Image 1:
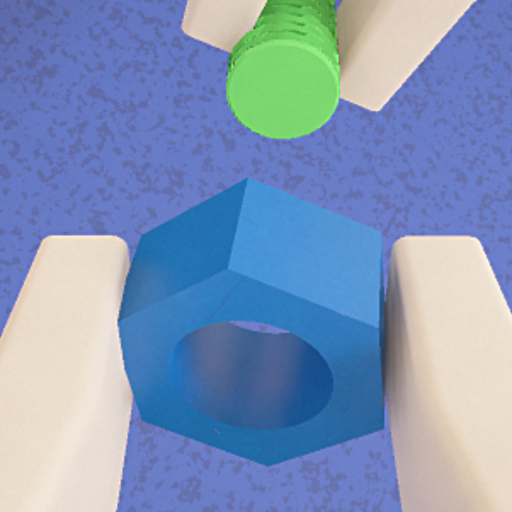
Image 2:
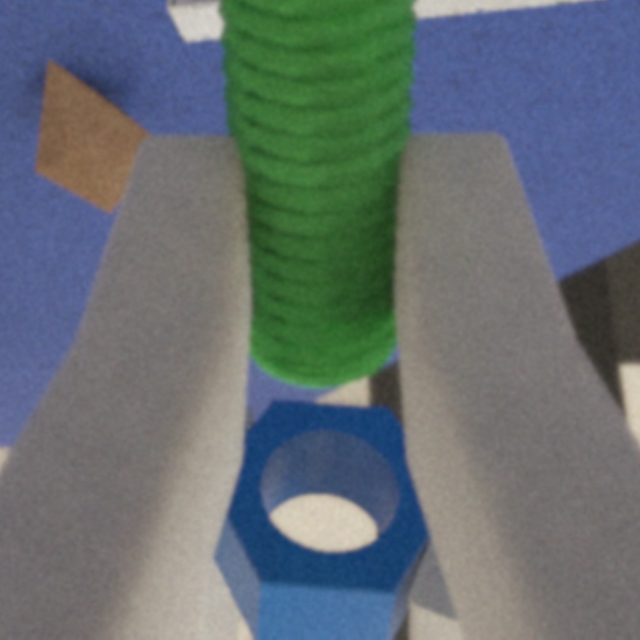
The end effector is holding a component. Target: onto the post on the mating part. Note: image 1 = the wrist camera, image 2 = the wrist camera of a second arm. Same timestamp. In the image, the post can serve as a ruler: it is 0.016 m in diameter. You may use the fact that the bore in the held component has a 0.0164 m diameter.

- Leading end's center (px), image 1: (266, 282)
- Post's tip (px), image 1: (282, 93)
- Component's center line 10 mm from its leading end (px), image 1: (254, 351)
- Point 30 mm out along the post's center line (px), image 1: (277, 241)
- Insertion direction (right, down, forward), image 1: [0.06, -0.64, 0.76]
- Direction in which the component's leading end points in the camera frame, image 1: [0.15, -0.64, 0.75]
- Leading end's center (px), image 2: (329, 487)
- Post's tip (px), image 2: (320, 331)
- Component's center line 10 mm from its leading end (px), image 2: (323, 535)
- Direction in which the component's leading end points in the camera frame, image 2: [0.05, -0.80, -0.60]
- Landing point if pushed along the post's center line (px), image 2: (330, 295)
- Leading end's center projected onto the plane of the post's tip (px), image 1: (273, 125)
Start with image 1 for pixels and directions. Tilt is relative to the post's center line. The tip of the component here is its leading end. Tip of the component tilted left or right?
Right
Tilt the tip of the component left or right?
Left
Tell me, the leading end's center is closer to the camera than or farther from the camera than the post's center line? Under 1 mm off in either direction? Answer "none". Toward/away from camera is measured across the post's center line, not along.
Farther
